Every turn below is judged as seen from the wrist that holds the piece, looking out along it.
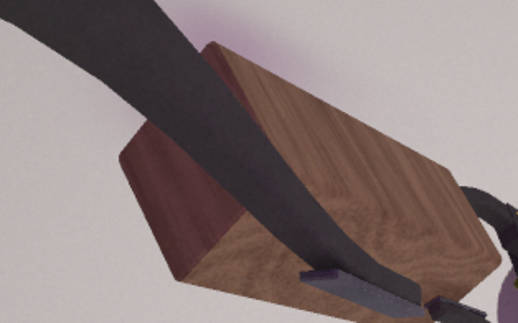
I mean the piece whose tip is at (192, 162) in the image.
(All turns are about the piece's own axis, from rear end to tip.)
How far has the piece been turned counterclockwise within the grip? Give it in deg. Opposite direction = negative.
-10

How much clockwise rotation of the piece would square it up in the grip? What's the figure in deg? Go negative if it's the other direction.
-10
